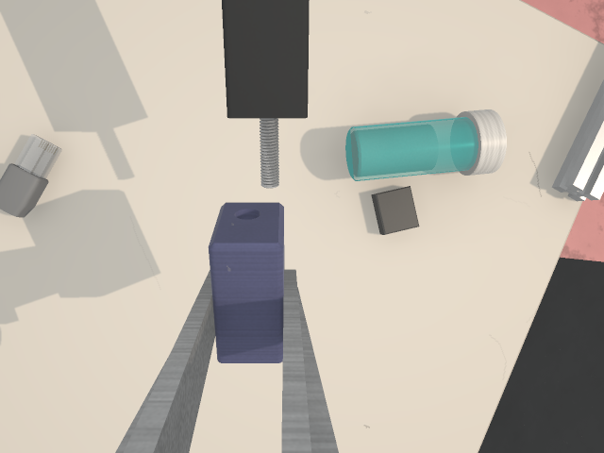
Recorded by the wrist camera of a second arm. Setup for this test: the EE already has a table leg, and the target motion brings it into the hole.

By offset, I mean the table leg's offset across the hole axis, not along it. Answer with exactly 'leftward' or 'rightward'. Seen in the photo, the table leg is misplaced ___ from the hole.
rightward
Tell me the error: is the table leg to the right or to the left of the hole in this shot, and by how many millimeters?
To the right, 7 millimeters
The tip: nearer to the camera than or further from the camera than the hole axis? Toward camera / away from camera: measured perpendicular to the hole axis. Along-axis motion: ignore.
Further
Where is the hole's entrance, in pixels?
(247, 214)
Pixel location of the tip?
(270, 185)
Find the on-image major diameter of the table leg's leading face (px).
18
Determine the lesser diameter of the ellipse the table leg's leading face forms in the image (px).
6
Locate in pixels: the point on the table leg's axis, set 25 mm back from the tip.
(268, 106)
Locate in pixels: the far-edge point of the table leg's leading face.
(269, 182)
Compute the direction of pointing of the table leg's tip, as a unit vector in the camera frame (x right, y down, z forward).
[0.00, 0.91, 0.42]
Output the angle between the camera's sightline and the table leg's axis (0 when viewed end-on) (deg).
69
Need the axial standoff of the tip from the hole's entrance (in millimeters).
3
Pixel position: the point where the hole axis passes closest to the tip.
(247, 205)
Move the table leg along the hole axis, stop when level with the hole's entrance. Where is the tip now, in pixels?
(270, 192)
